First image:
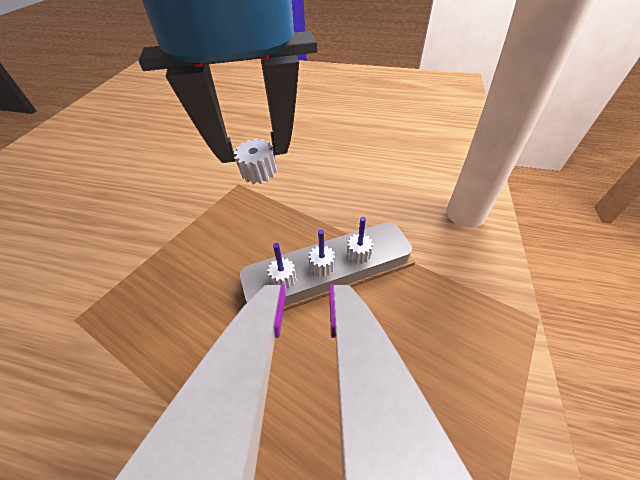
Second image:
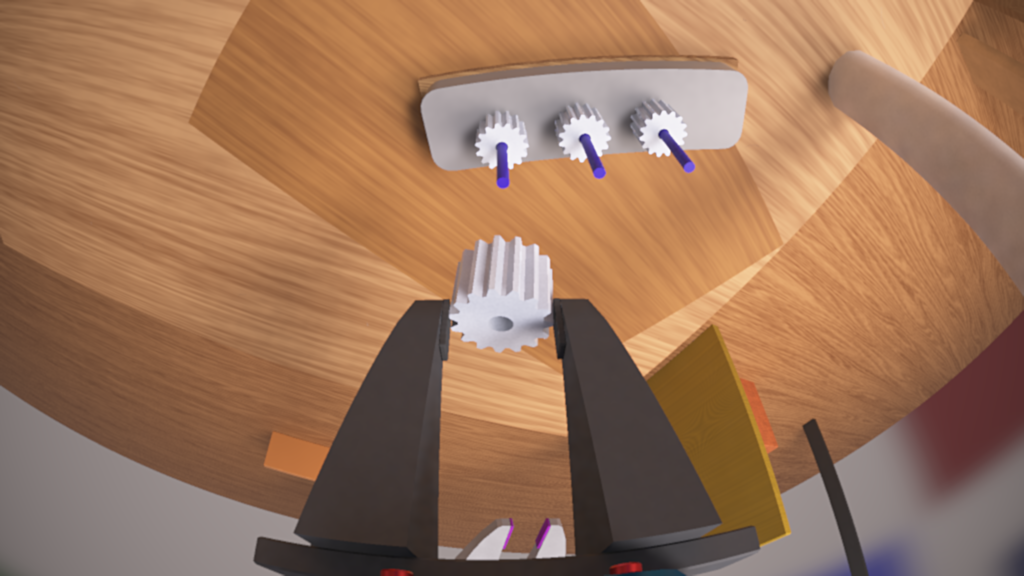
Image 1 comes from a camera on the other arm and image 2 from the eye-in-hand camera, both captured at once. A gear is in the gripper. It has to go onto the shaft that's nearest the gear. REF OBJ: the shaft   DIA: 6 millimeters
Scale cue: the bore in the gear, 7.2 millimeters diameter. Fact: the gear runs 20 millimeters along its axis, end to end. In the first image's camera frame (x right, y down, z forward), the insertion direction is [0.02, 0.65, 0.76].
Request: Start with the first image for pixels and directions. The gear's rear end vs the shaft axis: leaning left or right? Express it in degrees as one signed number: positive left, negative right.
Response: 4
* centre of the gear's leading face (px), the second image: [504, 270]
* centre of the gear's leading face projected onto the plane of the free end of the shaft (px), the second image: [501, 157]
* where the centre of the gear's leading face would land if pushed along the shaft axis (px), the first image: [273, 234]
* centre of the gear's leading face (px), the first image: [259, 171]
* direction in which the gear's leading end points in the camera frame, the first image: [0.07, 0.58, 0.81]
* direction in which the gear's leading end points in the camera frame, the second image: [0.04, -0.75, 0.66]
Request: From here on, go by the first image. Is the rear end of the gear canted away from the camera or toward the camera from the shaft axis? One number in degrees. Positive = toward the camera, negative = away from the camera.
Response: 4
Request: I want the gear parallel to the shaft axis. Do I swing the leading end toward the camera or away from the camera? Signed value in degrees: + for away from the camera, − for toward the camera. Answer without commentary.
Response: -4
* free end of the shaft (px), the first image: [276, 245]
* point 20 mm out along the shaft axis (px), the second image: [503, 205]
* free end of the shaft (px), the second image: [503, 183]
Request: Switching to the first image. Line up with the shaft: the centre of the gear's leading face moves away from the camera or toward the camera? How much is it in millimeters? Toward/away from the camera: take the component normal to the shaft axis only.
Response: 14 mm toward
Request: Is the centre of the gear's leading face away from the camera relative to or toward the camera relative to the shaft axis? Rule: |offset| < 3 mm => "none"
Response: away
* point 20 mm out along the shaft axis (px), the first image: [273, 231]
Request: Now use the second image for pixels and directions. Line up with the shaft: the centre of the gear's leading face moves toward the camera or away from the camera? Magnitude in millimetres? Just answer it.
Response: 14 mm away
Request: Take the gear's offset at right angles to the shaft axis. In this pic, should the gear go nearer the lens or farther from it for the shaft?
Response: Farther
